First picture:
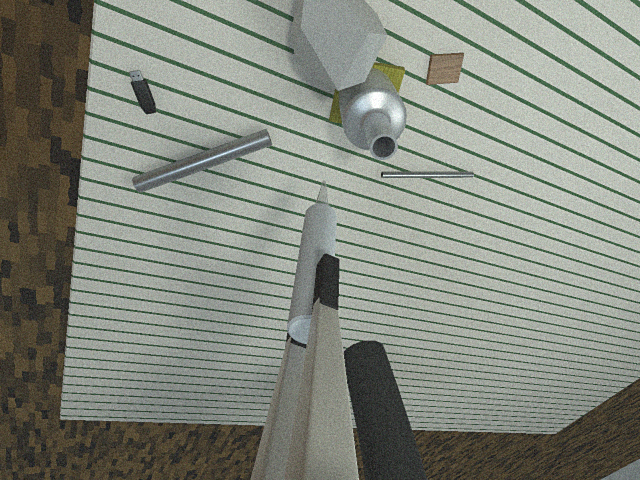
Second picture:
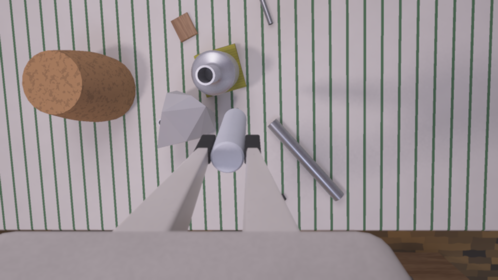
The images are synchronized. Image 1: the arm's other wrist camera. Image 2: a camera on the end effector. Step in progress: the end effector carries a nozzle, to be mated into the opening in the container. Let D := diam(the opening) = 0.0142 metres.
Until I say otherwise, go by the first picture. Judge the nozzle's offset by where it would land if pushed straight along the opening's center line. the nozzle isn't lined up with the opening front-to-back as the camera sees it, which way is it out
back, away from the camera

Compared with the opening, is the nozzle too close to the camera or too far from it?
Too far

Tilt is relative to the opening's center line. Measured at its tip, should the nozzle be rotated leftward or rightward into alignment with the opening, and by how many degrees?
Leftward, 4°

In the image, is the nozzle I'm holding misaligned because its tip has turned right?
Yes

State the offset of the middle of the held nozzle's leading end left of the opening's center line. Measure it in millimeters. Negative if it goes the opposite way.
+40.2

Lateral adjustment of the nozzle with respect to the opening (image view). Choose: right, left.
Right

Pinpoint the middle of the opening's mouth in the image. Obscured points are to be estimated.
[383, 147]

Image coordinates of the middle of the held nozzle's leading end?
[324, 182]

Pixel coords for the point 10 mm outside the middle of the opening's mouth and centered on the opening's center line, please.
[386, 154]

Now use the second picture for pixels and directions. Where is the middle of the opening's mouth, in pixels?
[205, 75]

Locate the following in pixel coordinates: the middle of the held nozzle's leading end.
[237, 108]

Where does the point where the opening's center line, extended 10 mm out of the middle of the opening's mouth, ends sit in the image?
[203, 75]

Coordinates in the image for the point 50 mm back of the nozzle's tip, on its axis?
[234, 124]

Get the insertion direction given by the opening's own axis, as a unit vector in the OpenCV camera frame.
[0.04, -0.24, 0.97]

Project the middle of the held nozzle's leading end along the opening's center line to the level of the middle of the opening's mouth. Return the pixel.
[238, 105]

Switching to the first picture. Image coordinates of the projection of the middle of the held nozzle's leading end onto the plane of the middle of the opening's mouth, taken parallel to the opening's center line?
[323, 169]

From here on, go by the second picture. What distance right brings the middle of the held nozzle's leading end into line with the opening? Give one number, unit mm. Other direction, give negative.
-30.0

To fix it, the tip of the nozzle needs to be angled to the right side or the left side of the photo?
It needs to be angled to the right side.

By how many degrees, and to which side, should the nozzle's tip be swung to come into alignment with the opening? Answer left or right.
2 degrees, right
